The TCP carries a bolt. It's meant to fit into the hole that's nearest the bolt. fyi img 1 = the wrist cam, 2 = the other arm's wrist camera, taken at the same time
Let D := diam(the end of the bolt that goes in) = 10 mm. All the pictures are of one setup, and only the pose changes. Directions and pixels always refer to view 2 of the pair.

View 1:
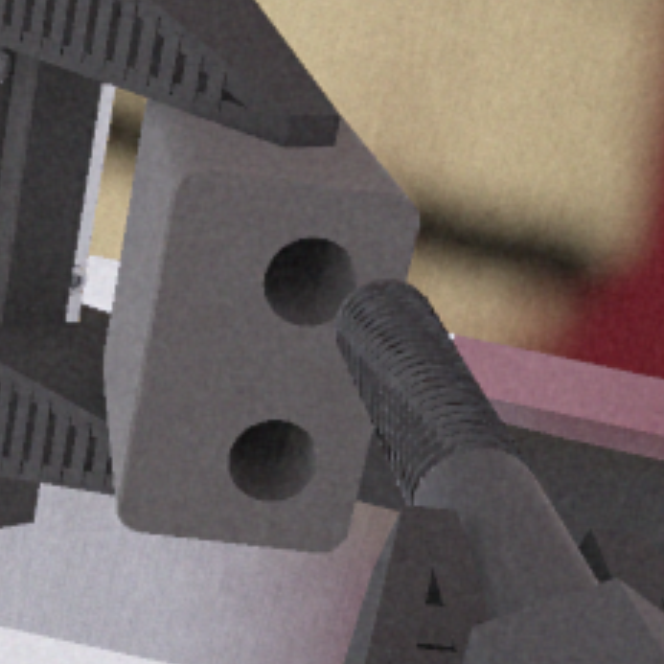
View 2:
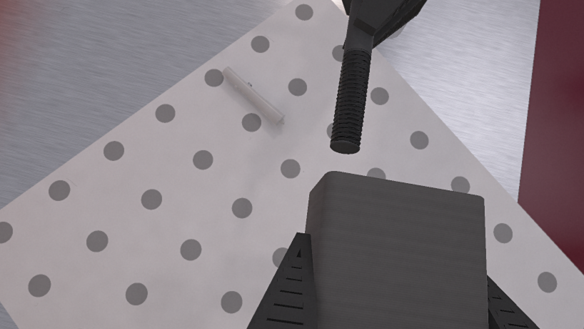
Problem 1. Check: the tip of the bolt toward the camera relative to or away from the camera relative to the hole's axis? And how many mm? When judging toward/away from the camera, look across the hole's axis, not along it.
Away, 3.8 mm
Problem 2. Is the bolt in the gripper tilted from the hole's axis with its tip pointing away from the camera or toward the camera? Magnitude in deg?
Toward, 1°
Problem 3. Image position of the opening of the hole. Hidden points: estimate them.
(350,191)

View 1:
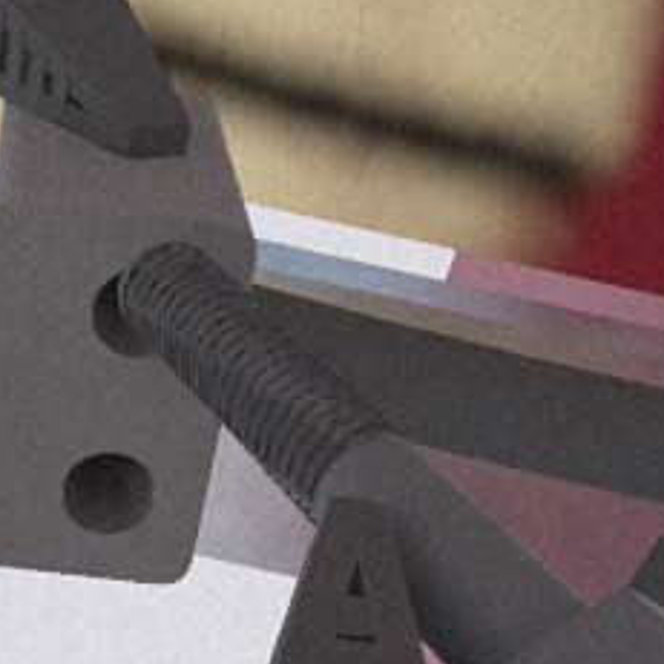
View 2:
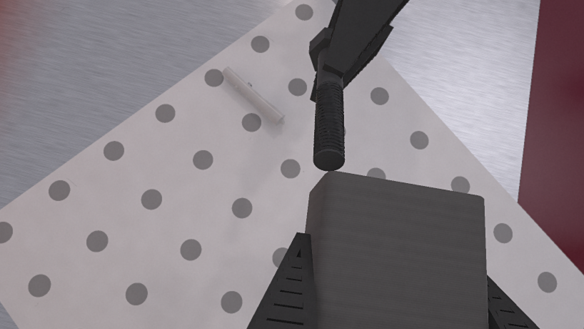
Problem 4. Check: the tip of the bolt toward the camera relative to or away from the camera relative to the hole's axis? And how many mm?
Toward, 1.4 mm
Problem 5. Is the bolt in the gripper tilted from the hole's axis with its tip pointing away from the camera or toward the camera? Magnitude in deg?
Toward, 24°
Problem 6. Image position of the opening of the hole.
(350,191)
